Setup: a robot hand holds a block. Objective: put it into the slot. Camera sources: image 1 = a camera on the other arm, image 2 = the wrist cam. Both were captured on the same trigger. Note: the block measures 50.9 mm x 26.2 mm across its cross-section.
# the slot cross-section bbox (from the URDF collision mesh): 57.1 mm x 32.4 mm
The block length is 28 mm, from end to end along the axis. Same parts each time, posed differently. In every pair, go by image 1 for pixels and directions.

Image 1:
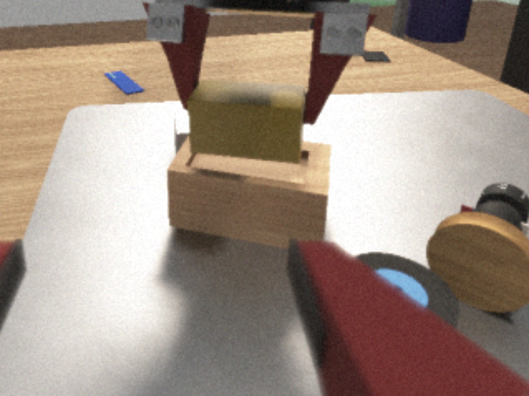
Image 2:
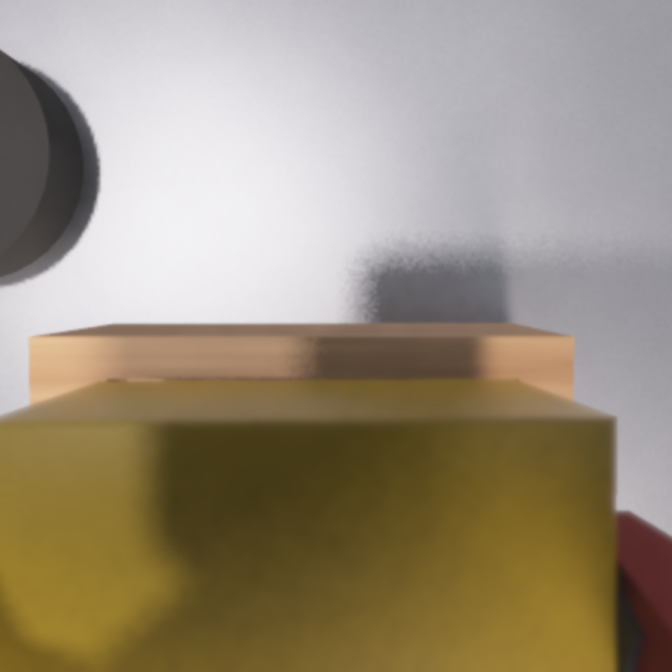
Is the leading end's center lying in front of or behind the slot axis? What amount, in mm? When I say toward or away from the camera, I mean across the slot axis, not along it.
In front, 4 mm
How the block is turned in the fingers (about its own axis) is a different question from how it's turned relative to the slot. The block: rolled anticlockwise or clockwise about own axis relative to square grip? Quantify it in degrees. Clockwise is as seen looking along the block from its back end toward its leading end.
0.0°
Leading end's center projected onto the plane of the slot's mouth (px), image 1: (247, 162)

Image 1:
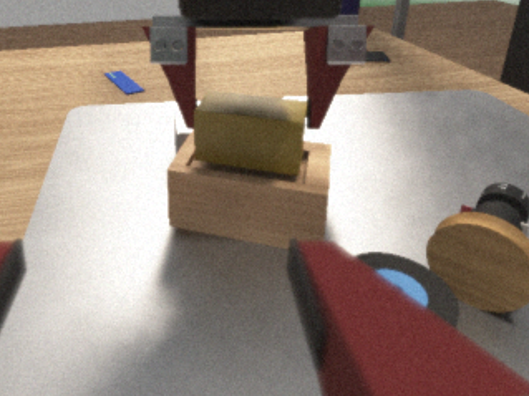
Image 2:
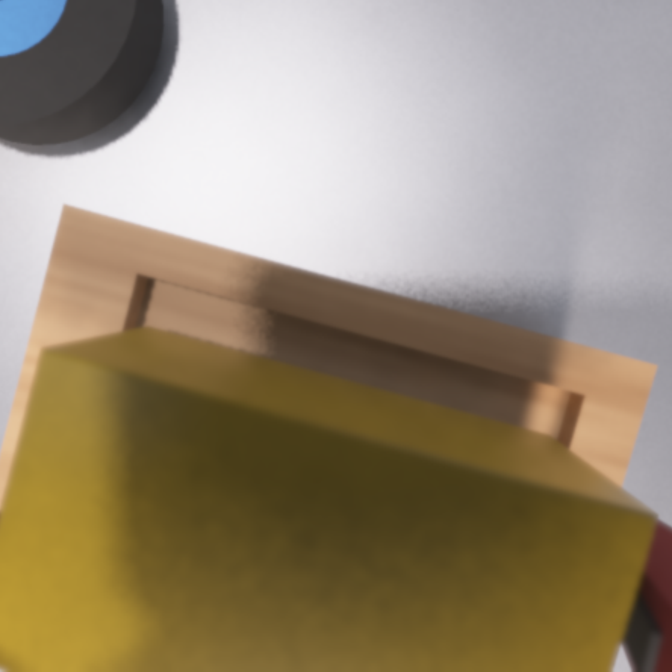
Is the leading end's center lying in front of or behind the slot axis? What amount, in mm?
Behind, 3 mm
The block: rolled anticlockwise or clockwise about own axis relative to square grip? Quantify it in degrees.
Clockwise, 15.2°
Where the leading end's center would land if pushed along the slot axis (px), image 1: (249, 155)

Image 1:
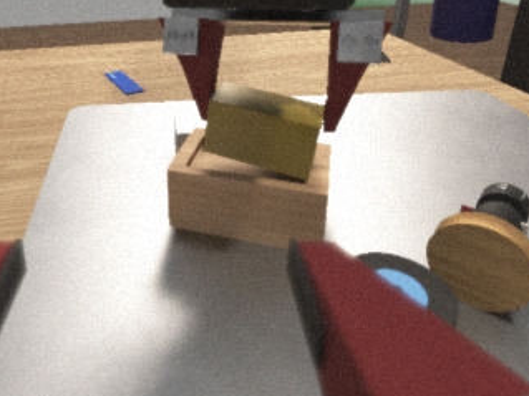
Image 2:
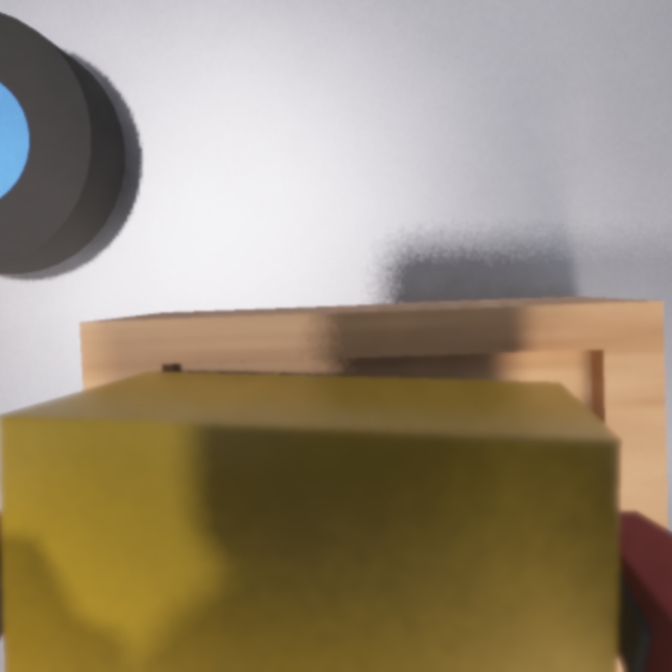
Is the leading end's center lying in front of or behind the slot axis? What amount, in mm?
In front, 2 mm
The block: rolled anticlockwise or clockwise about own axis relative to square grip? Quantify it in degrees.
0.0°
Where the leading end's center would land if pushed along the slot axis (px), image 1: (258, 160)
